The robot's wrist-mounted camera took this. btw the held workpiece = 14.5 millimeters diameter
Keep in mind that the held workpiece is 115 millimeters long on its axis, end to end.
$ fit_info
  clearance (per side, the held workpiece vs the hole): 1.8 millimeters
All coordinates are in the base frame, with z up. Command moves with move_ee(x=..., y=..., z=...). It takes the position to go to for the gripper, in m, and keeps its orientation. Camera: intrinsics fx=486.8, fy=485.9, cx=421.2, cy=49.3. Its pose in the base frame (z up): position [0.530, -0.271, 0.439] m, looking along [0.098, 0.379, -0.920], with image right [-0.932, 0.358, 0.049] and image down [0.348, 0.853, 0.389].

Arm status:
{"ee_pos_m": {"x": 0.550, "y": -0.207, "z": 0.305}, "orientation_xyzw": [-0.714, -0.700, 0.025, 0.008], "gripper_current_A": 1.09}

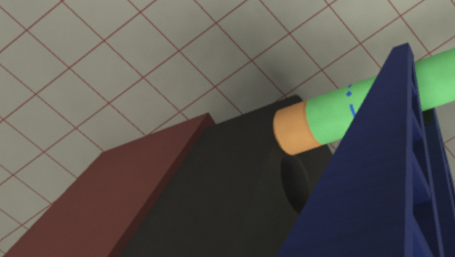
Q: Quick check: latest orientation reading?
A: [-0.714, -0.700, 0.025, 0.008]
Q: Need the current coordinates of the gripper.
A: {"x": 0.550, "y": -0.207, "z": 0.305}
